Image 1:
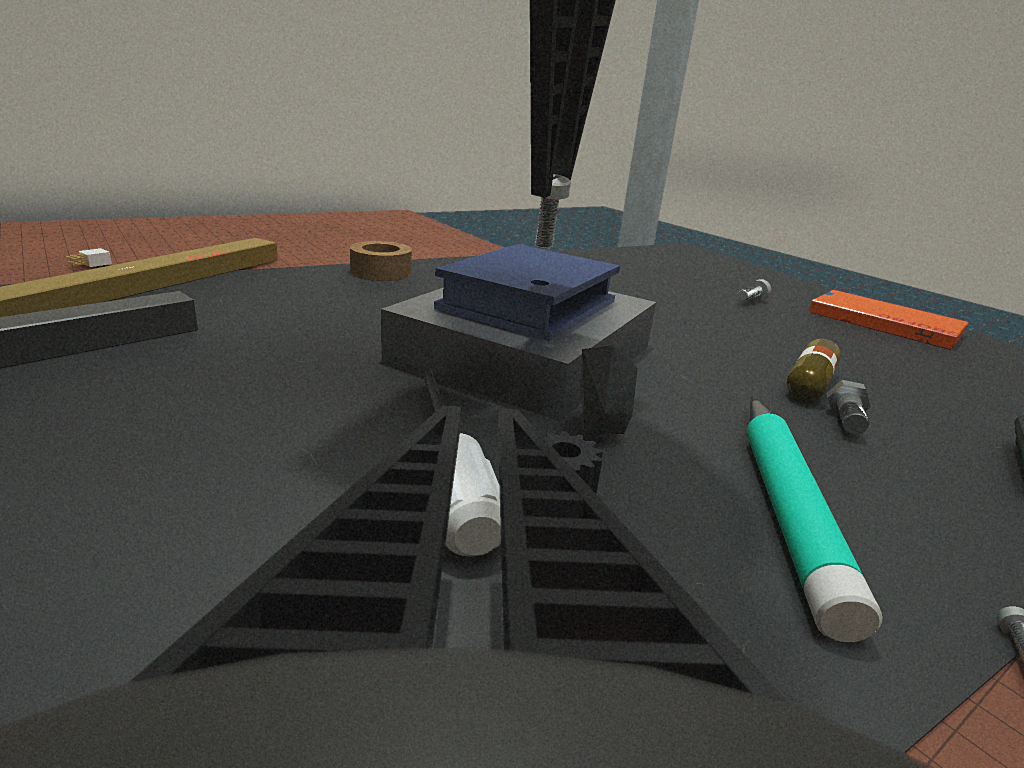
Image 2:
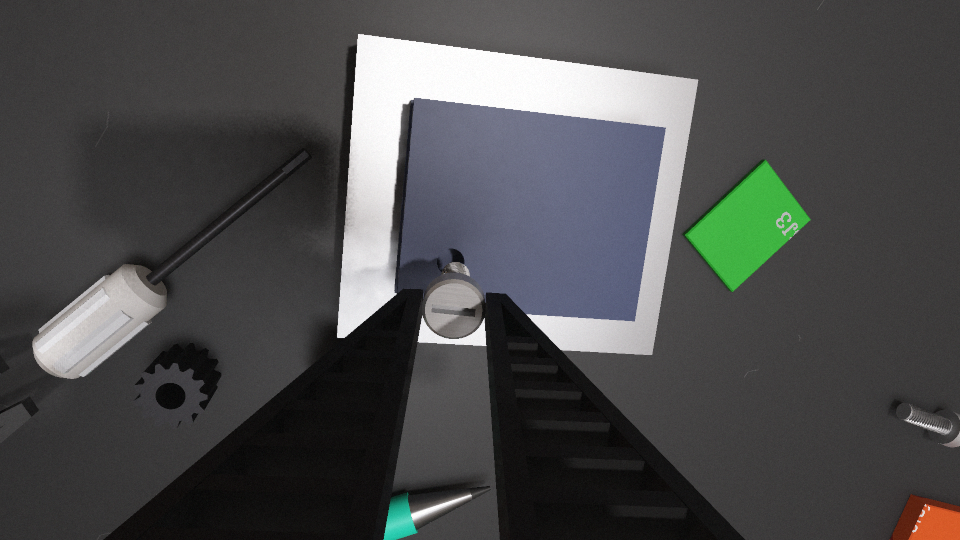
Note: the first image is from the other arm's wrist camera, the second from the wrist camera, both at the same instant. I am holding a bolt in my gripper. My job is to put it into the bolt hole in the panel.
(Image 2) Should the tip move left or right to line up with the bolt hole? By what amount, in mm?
Right, 0.6 mm
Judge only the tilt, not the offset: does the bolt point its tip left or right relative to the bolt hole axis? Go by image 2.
Right
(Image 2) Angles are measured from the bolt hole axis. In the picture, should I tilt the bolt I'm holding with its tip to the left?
Yes
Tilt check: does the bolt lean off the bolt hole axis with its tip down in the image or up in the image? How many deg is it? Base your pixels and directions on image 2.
Up, 4 degrees
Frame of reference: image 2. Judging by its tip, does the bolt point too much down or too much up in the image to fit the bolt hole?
up
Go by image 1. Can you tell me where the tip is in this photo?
(543, 245)
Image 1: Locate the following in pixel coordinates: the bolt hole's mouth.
(539, 282)
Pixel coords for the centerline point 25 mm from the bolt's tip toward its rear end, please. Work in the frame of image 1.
(551, 188)
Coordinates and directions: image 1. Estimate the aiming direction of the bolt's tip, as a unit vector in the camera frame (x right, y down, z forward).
[-0.09, 0.82, 0.56]
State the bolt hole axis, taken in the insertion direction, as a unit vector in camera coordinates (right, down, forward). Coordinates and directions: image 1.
[-0.08, 0.90, 0.43]
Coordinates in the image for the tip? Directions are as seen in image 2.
(455, 274)
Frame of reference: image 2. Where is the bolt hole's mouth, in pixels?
(450, 262)
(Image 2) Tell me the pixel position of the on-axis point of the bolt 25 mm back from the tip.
(453, 305)
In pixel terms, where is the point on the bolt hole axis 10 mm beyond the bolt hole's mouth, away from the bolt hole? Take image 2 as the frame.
(454, 269)
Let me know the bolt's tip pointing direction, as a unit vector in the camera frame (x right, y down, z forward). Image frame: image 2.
[-0.02, -0.29, 0.96]
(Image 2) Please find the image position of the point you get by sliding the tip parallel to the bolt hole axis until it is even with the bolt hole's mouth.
(448, 262)
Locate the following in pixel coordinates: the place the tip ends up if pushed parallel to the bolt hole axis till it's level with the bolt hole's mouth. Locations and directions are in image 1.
(539, 283)
